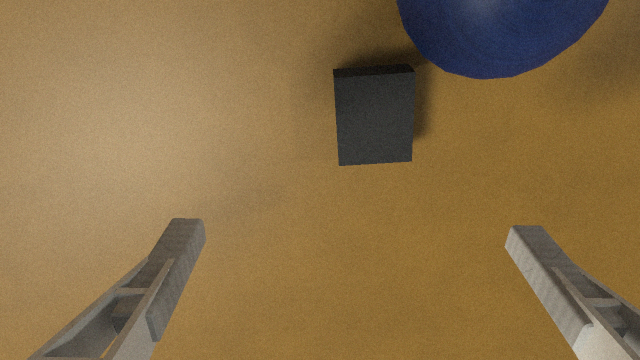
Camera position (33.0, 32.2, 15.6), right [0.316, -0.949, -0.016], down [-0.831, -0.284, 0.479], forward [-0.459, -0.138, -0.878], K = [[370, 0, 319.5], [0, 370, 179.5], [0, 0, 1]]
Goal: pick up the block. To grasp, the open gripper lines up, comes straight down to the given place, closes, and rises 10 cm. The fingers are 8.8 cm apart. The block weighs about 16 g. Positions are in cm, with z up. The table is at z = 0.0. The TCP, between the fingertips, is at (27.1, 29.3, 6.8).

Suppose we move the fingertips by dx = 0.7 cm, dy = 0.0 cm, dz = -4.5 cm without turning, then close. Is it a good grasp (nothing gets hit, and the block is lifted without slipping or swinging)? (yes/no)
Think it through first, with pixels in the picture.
Open fingertips: (242, 148) and (467, 152)
Their height above the table: 2.3 cm
Way in: clear.
Between the pads: nothing. They close 0.7 cm short of it.
Answer: no
